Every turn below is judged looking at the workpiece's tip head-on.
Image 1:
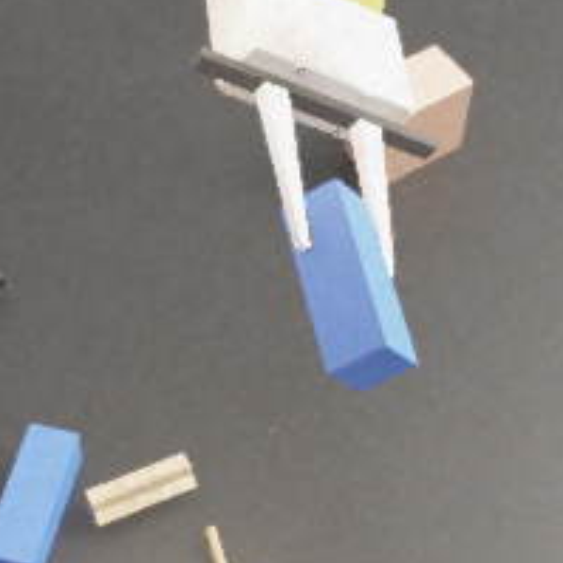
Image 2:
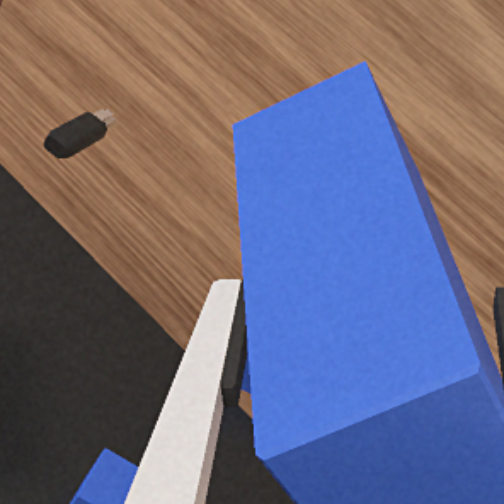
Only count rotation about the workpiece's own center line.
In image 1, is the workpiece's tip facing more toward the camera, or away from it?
Toward
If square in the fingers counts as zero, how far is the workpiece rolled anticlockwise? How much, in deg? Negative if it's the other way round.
-24
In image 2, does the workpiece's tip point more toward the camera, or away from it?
Away
